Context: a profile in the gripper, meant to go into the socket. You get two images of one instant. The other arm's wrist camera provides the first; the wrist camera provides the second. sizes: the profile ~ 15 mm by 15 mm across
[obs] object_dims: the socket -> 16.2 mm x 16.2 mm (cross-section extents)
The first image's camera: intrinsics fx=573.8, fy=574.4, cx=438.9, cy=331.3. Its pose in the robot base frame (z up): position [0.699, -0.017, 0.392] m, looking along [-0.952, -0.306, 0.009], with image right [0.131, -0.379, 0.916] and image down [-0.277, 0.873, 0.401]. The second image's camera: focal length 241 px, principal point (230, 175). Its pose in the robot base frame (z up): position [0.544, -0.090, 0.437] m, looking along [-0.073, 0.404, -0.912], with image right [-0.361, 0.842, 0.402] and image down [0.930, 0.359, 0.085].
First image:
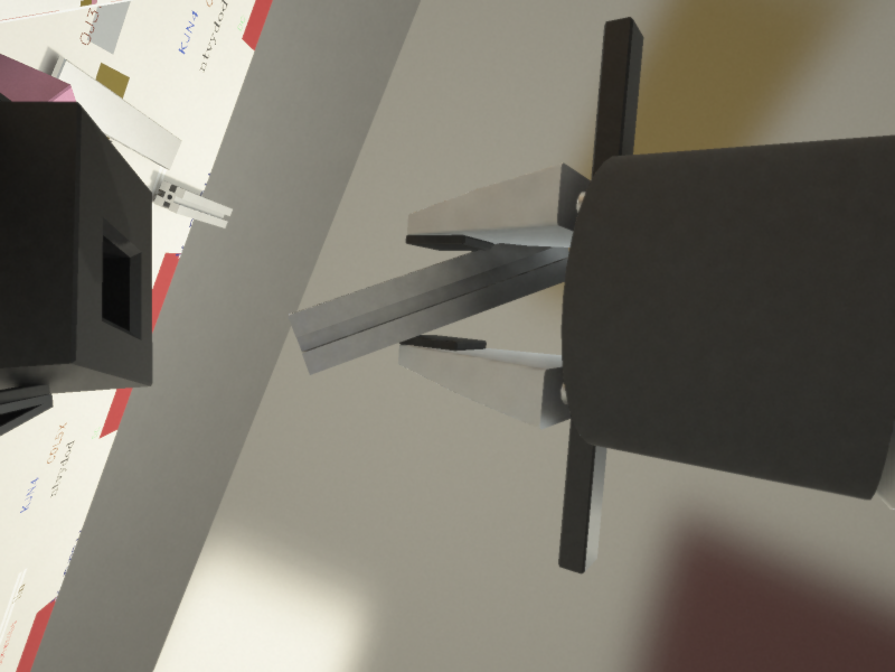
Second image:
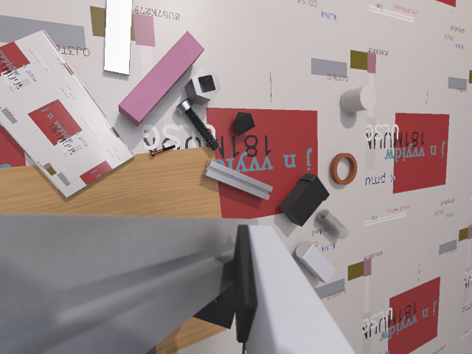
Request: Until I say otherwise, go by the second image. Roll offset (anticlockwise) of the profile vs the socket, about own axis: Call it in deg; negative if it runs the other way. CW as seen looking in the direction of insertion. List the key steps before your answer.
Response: Across its tip, its midline runs from (236, 262) to (237, 218)
Matched to the socket, that would run from (231, 261) to (242, 219)
So it's rolled about 15° anticlockwise
Final answer: 15

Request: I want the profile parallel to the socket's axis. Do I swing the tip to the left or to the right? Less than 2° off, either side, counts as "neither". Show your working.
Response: Tip at (237, 240)
50 mm back along its center line: (146, 263)
If it were straight, that would be at (229, 297)
The difference has a component of 86.7 px to the left
At about 6.41 px/mm, that's 86.7 / 6.41 = 13.5 mm
Its back end leans asin(13.5 / 50) = 16° that way, so its tip points to the right
Final answer: left

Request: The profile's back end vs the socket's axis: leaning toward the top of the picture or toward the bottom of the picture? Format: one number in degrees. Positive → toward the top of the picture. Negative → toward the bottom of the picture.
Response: 5

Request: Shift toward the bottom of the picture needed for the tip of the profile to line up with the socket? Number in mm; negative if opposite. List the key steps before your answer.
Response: Tip at (237, 240), socket at (203, 275)
Gap along the axis ≈ 31.2 mm
Pushed straight in, it lands at (238, 229)
Its miss has a component of 47.2 px toward the top of the picture
Scale that way ≈ 2.14 px/mm
Offset = 47.2 / 2.14 = 22.1 mm
Final answer: 22.1

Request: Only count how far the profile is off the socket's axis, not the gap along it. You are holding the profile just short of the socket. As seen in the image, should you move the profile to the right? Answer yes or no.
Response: No

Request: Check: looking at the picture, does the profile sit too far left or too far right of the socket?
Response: Too far right
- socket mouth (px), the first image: (123, 283)
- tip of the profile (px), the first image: (298, 343)
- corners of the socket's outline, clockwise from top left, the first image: (106, 229), (138, 257), (138, 330), (105, 313)
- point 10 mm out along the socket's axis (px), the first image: (176, 280)
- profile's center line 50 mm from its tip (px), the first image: (481, 278)
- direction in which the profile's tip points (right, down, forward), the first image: [-0.92, 0.34, -0.20]
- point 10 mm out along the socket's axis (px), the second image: (200, 283)
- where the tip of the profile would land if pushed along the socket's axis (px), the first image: (165, 352)

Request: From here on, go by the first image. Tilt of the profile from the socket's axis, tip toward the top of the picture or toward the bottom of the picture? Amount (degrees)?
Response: down, 16°

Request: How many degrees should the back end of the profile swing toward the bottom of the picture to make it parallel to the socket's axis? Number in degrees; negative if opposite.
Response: 16
